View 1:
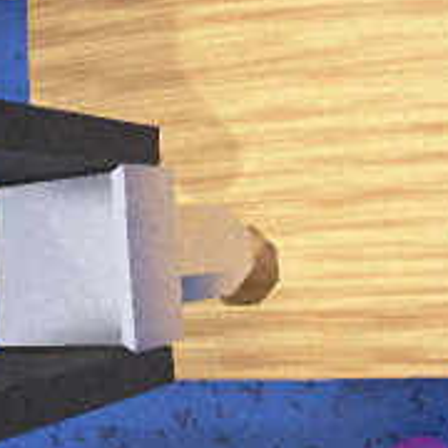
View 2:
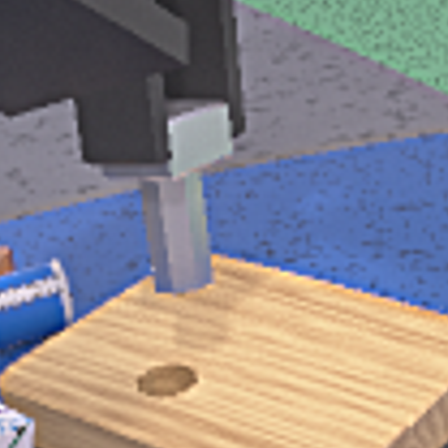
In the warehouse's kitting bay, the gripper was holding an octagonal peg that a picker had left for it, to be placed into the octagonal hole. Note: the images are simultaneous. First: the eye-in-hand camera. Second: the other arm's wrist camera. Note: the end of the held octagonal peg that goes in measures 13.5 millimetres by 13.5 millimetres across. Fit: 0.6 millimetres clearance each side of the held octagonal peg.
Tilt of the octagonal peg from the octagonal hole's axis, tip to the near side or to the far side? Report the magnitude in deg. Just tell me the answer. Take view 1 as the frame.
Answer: near side, 5°
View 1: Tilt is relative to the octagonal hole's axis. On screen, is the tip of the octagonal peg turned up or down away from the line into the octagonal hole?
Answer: down
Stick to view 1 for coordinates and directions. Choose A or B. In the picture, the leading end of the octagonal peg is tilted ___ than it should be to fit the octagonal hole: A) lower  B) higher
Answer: A
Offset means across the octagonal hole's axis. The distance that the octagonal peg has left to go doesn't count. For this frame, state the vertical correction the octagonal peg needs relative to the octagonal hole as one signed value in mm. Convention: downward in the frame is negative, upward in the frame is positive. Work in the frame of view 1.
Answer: -3.6 mm
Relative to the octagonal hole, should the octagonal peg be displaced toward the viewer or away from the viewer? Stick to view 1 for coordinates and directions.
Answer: Away from the viewer
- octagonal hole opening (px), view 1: (239, 266)
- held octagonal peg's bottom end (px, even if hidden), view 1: (214, 251)
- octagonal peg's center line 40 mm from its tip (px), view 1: (54, 263)
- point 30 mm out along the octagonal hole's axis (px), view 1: (174, 289)
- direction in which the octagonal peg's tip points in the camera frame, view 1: [0.28, -0.08, 0.96]
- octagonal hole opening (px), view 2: (166, 380)
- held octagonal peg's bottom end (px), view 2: (184, 285)
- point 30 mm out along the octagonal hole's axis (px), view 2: (151, 268)
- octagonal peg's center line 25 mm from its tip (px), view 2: (169, 180)
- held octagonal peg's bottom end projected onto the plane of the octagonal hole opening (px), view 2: (195, 375)
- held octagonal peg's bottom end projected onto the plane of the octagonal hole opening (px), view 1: (263, 237)
